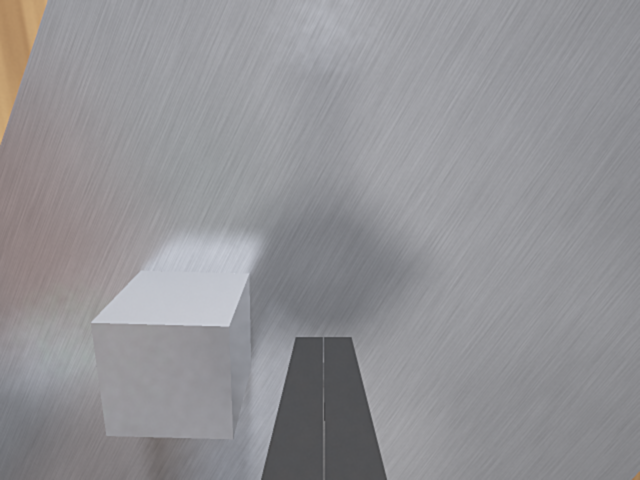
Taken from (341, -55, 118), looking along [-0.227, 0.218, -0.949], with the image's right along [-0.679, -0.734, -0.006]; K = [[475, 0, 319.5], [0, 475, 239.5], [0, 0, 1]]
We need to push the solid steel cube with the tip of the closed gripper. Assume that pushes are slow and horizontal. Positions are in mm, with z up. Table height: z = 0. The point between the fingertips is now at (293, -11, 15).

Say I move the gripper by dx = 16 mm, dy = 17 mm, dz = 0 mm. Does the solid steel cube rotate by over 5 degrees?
No

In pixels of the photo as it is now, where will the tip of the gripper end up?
(229, 350)

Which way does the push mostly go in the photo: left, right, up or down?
left

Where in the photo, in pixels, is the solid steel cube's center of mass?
(183, 348)

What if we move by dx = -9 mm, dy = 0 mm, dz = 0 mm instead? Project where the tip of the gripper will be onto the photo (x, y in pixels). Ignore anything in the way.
(348, 376)

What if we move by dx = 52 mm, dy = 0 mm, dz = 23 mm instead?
(125, 233)
